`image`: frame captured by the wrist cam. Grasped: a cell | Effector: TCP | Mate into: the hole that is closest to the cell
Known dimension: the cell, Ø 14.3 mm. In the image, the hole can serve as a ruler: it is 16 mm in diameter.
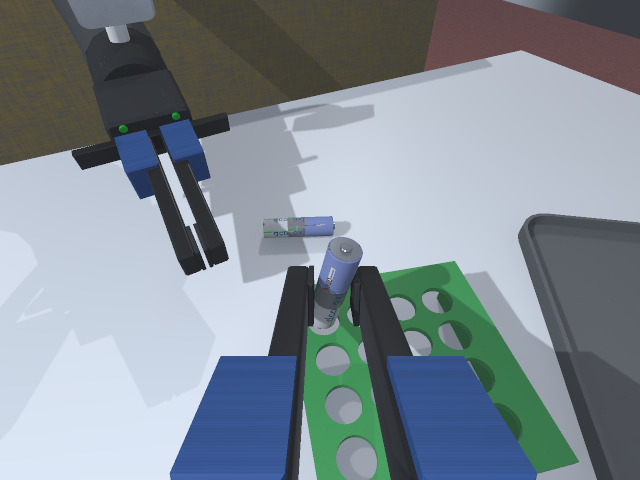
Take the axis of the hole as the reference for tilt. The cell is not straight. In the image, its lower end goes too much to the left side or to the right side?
left
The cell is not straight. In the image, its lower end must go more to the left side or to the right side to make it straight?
right
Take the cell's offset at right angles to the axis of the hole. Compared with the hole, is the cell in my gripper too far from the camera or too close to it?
It's too far from the camera.
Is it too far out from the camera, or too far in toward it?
Too far out from the camera, 0.9 mm.
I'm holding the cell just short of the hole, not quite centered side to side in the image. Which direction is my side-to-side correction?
Rightward.
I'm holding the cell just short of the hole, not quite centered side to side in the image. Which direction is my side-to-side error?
Leftward.
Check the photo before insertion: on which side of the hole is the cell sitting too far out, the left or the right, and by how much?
The left, 1.1 mm
